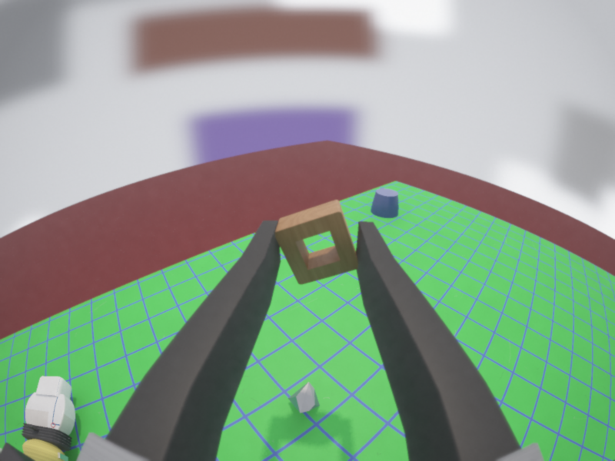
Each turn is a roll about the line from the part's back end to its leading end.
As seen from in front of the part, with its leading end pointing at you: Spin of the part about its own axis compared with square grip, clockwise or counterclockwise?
clockwise
